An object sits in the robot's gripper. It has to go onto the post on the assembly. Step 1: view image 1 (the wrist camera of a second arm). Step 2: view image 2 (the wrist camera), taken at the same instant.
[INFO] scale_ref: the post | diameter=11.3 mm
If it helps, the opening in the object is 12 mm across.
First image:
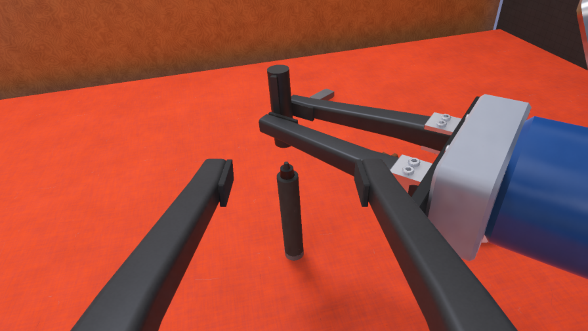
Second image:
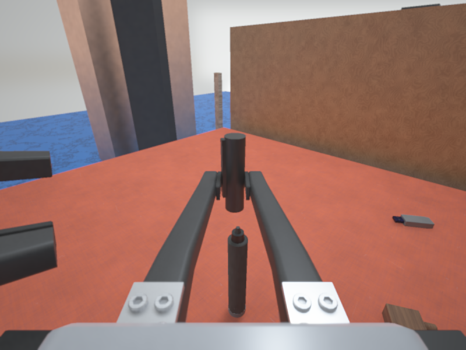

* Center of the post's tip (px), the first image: (286, 162)
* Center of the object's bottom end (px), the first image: (284, 142)
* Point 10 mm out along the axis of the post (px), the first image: (285, 152)
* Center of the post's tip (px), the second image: (237, 227)
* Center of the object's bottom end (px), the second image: (234, 207)
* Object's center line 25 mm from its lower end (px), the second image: (234, 178)
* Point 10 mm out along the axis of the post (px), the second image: (238, 217)
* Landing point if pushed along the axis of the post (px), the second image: (234, 229)
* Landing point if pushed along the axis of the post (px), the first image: (286, 165)
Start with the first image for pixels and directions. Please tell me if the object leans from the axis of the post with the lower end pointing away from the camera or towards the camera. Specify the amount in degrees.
0 degrees
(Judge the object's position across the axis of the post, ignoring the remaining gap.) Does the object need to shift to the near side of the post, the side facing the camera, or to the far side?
far
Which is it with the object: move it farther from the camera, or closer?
Move it farther from the camera, 3.7 mm.
